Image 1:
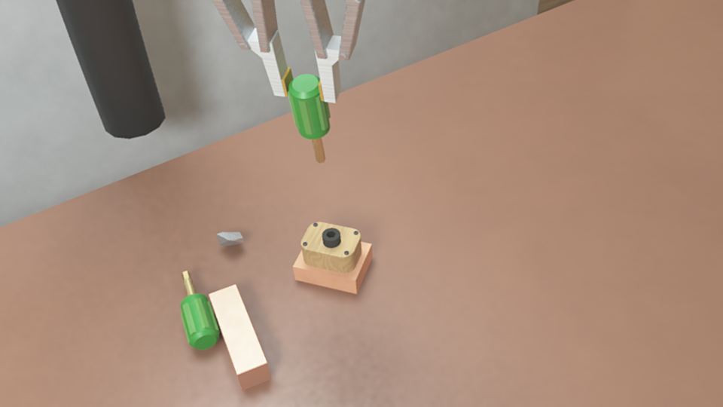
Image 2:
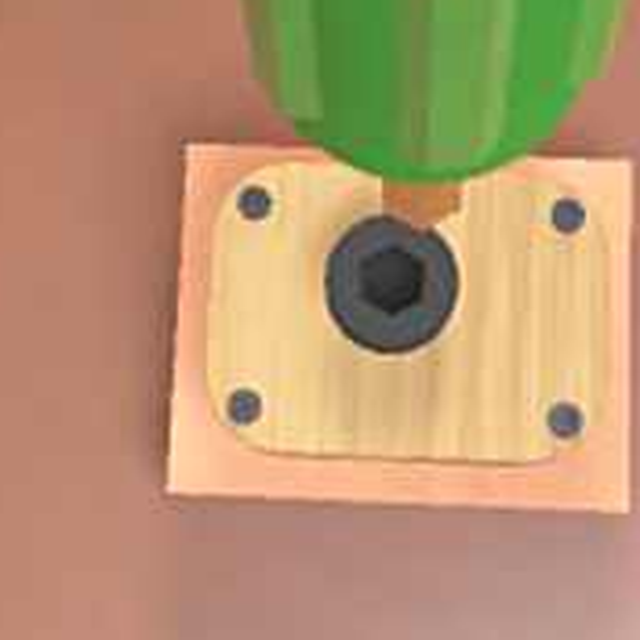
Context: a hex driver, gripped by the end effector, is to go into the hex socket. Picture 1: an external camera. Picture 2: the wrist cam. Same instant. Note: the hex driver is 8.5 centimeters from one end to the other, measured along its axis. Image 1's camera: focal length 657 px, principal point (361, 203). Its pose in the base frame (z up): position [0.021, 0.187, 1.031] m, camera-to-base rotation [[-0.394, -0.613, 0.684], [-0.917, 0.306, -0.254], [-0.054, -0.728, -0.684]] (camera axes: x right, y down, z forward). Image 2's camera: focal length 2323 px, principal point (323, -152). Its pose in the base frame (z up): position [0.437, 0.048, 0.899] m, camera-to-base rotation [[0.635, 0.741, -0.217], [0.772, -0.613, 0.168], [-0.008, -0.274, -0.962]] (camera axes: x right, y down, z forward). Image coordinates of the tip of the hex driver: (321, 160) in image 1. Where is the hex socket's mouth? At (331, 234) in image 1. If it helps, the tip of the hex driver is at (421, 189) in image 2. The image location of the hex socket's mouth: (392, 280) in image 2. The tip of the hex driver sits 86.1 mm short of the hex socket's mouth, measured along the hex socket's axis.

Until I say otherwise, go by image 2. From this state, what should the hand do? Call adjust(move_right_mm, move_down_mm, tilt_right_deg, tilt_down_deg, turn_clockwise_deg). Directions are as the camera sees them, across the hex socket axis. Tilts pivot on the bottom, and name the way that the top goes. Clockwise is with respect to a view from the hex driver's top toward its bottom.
adjust(-0.8, 0.0, 1, 11, 2)
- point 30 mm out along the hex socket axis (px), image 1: (328, 210)
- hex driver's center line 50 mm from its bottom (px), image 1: (312, 117)
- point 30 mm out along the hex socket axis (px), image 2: (397, 255)
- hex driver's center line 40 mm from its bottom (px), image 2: (425, 17)
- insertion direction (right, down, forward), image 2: [0.01, 0.27, 0.96]
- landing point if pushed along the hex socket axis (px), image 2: (398, 280)
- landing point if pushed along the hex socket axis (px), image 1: (330, 233)

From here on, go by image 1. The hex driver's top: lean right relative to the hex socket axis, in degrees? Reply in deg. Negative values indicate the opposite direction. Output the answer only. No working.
-3

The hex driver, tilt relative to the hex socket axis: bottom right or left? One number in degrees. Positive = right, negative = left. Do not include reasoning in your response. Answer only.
+3
